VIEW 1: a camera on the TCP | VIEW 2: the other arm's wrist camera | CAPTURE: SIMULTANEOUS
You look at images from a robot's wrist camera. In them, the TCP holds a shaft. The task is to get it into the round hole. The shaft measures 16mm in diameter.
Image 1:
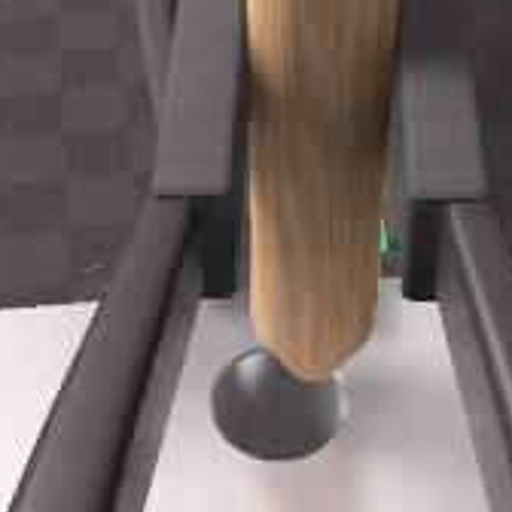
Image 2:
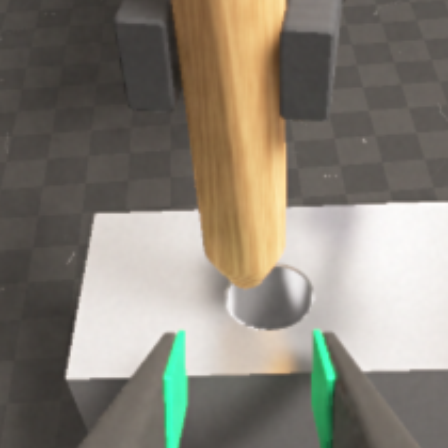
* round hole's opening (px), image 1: [279, 400]
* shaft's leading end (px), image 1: [312, 361]
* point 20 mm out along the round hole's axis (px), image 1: [279, 303]
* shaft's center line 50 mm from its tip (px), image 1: [320, 73]
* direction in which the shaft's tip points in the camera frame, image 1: [0.00, 0.80, 0.60]
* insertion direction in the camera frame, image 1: [0.00, 0.80, 0.60]
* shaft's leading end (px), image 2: [246, 276]
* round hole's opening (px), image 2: [269, 295]
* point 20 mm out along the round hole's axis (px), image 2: [267, 227]
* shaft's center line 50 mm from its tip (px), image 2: [232, 57]
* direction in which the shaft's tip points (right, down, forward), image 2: [0.04, 0.62, 0.78]
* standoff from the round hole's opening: 7.0 mm
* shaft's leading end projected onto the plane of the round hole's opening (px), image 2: [248, 298]
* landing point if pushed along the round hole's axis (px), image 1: [311, 393]

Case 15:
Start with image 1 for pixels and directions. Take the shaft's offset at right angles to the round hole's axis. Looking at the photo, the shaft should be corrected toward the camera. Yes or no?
Yes

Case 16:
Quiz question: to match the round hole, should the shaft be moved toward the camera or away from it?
Toward it

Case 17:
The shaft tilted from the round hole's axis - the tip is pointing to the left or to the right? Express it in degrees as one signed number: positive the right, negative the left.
0.0
